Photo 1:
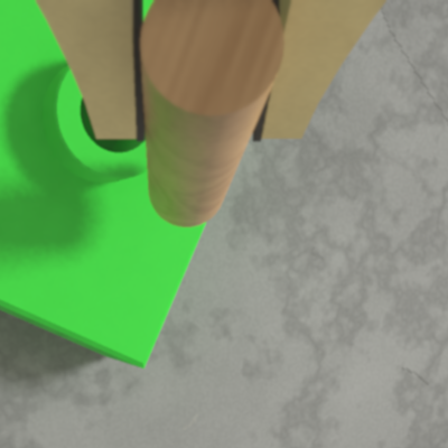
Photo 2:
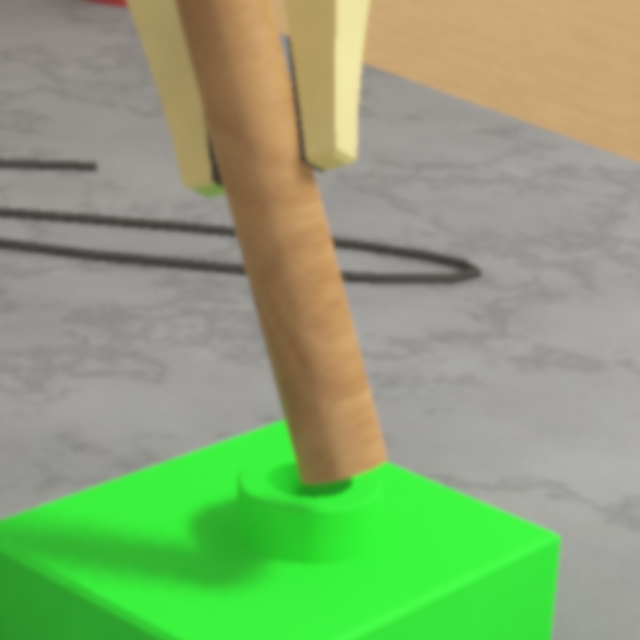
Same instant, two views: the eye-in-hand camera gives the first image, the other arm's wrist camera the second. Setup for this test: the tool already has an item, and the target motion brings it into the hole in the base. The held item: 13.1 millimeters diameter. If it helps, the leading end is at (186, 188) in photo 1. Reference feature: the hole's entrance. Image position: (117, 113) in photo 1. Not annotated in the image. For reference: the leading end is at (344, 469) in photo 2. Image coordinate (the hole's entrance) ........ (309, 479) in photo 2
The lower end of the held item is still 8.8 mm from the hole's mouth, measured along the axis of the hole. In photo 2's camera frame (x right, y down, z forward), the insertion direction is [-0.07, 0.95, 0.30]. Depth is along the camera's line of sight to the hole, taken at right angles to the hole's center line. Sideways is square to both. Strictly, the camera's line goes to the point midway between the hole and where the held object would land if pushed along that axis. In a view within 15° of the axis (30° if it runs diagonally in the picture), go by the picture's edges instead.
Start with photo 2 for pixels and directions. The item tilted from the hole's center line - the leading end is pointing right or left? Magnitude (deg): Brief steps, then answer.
Leading end at (344, 469)
50 mm back along its center line: (257, 135)
If it were straight, that would be at (365, 135)
The difference has a component of 109.6 px left
At about 7.15 px/mm, that's 109.6 / 7.15 = 15.3 mm
Its back end leans asin(15.3 / 50) = 18° that way, so its leading end points right
Final answer: right, 18°

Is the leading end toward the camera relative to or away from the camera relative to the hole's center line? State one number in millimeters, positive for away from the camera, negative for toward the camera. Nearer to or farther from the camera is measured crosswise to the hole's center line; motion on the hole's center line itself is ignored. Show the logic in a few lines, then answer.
Photo 2: leading end at (344, 469), hole at (309, 479)
Photo 1: leading end at (186, 188), hole at (117, 113)
Let g be the gap along the axis, d the offset away from photo 2's camera, and s the offset to the right in photo 2
s ≈ 5.0 mm
In photo 2 it looks 1.7 mm out along the axis: 0.91 g + 0.41 d = 1.7
In photo 1 it looks 15.9 mm across the axis (down is positive): -0.99 d + 0.15 s = 15.9
Solving: g = 8.8 mm, d = -15.3 mm
Final answer: -15.3

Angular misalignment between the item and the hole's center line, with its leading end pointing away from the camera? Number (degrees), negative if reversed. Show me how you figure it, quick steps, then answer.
If it were straight, the item would be seen about 66° from end-on
It's seen about 79° from end-on
Its back end leans 79 - 66 = 13° away from the camera, so its leading end points toward the camera
Final answer: -13

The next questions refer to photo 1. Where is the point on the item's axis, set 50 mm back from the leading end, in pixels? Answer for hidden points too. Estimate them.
(200, 108)

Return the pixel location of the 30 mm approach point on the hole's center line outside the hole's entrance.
(183, 81)

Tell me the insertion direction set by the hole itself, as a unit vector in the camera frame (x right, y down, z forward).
[-0.36, -0.15, 0.92]

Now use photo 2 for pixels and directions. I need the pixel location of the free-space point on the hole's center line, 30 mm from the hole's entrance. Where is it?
(320, 295)

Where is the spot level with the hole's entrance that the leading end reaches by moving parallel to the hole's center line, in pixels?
(340, 524)

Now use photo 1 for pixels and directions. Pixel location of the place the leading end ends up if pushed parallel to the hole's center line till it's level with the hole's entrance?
(167, 192)
